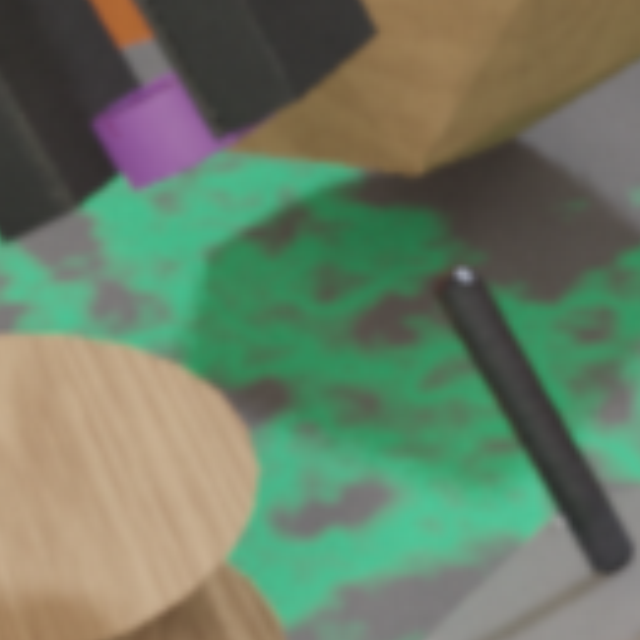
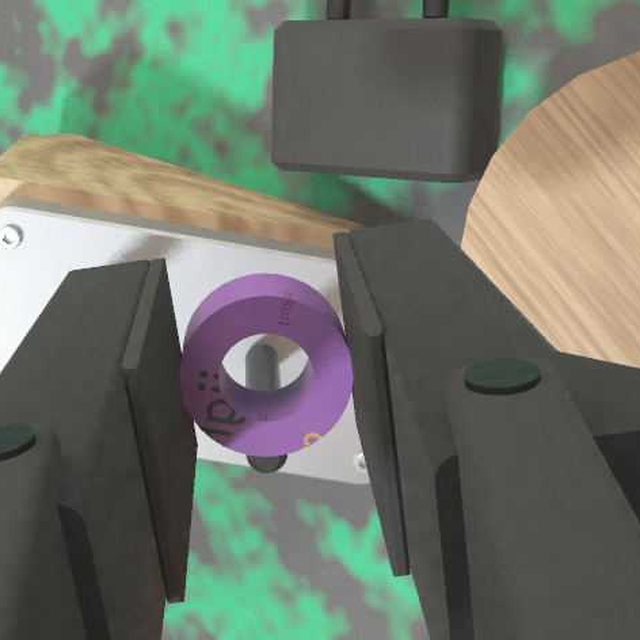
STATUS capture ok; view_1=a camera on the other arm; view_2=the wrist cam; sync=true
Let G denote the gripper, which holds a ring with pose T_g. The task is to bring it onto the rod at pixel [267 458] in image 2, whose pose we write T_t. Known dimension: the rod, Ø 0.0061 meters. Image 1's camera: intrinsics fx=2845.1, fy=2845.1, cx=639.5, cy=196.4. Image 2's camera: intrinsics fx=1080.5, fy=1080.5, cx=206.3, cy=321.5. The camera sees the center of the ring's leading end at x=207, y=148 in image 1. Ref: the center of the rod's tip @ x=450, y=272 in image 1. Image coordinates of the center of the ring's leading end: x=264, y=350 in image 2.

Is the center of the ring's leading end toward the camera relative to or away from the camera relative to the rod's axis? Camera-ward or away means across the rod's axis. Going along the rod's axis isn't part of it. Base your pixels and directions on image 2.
toward

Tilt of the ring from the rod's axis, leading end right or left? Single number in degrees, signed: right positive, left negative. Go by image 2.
0.0

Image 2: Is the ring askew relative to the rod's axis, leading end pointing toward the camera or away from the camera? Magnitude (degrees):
toward, 0.2°
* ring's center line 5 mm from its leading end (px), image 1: x=183, y=108
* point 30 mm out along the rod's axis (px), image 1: x=323, y=50
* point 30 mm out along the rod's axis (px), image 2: x=272, y=568
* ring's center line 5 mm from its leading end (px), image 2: x=265, y=366
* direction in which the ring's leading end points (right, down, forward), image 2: [0.03, -0.33, 0.94]
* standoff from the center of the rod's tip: 29 mm
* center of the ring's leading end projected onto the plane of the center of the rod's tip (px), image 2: x=260, y=276
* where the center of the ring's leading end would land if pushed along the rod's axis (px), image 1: x=341, y=378
